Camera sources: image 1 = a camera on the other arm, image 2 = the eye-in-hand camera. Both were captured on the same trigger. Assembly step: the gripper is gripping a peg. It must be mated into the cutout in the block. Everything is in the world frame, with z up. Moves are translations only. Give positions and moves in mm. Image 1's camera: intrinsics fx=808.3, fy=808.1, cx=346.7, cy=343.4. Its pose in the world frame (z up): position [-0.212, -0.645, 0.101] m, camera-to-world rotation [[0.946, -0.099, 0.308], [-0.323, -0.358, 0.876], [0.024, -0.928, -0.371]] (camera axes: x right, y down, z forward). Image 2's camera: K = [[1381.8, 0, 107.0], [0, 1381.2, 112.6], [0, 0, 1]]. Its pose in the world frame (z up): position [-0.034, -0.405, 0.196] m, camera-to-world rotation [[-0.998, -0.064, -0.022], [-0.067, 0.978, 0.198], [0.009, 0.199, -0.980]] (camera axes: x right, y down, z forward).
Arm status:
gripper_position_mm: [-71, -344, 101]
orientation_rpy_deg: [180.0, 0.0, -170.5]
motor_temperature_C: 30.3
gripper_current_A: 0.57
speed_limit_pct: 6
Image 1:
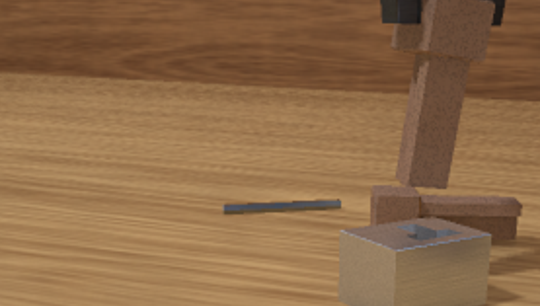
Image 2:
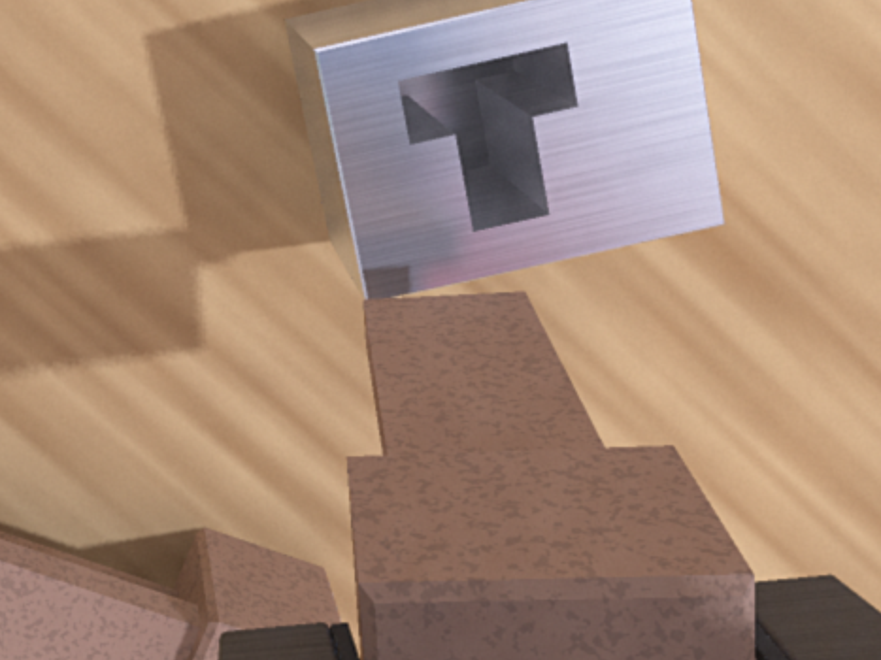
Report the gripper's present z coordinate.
101 mm
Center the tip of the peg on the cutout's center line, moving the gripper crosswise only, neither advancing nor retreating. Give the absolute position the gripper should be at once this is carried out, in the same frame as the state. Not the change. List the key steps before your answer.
Now at [-71, -344, 101]
Move by [-7, -25, 0]
x: -71 - 7 = -78
y: -344 - 25 = -369
z: 101 + 0 = 101
Answer: [-78, -369, 101]
